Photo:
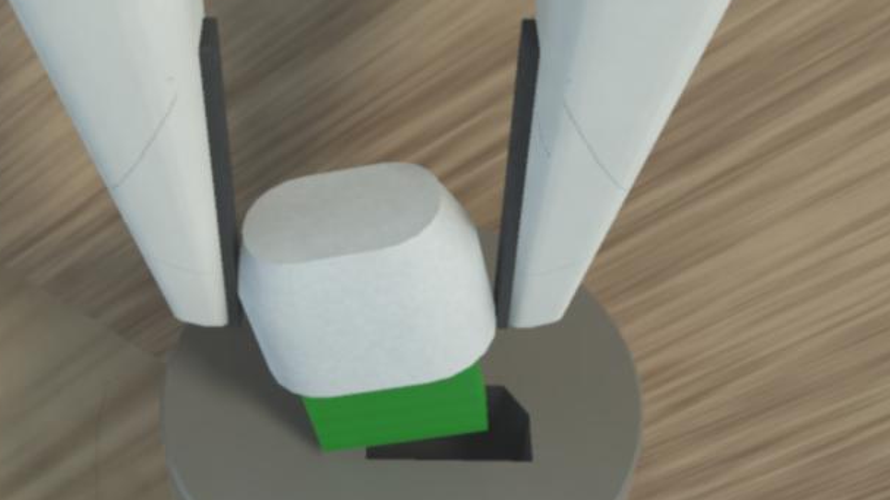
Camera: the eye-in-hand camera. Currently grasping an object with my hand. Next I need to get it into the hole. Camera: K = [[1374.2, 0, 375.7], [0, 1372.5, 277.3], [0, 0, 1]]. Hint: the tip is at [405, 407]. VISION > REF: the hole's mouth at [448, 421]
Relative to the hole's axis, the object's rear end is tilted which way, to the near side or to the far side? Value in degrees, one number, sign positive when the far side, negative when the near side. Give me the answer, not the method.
5
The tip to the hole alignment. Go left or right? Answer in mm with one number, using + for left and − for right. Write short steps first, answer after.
Tip at [405, 407], hole at [448, 421]
Gap along the axis ≈ 2.3 mm
Pushed straight in, it lands at [405, 419]
Its miss has a component of 43.4 px left
Scale that way ≈ 8.84 px/mm
Offset = 43.4 / 8.84 = 4.9 mm
So: -4.9
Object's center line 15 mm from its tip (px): [375, 315]
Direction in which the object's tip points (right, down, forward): [0.23, 0.71, 0.67]
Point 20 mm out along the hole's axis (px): [457, 310]
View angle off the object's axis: 42 degrees
